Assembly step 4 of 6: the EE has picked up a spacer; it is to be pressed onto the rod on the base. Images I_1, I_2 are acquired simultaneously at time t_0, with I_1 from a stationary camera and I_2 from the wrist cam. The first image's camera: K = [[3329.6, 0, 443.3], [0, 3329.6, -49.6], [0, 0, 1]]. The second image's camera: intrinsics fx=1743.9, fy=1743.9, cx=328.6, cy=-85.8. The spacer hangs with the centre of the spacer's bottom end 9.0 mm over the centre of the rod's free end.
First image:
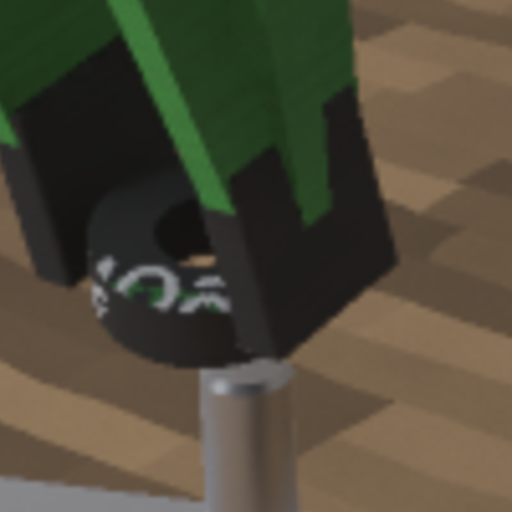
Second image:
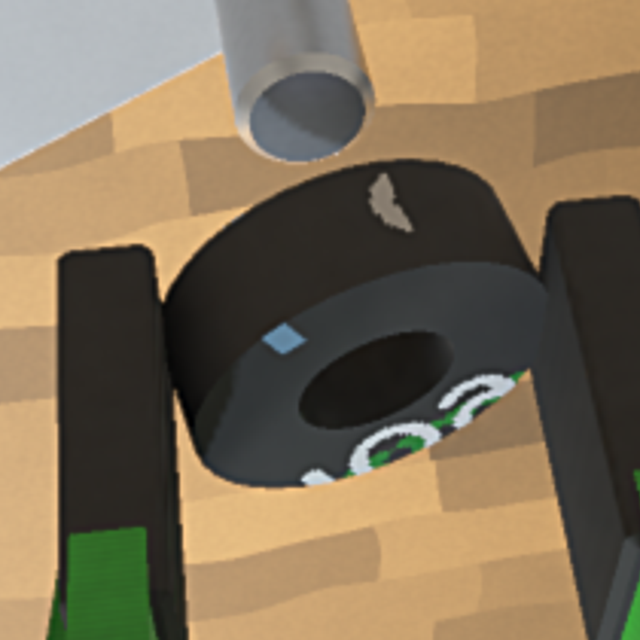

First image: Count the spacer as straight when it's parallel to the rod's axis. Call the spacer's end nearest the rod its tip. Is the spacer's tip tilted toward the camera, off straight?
No.
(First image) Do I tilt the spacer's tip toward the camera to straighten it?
Yes.
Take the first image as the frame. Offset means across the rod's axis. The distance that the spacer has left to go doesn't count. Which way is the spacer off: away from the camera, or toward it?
toward
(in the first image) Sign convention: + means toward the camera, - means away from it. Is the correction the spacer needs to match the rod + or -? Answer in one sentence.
The correction is -.
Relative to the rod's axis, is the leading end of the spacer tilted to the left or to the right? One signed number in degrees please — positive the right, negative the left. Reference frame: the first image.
1
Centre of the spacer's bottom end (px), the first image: (210, 289)
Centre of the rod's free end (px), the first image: (245, 365)
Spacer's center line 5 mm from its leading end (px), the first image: (207, 247)
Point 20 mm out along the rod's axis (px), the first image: (236, 162)
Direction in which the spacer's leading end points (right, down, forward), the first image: [0.01, 0.80, 0.60]
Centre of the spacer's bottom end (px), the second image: (332, 274)
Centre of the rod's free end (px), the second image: (307, 117)
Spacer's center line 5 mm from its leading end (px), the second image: (364, 350)
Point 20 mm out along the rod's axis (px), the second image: (367, 379)
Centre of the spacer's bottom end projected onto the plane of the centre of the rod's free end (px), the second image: (308, 166)
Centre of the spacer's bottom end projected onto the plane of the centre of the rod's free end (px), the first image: (214, 381)
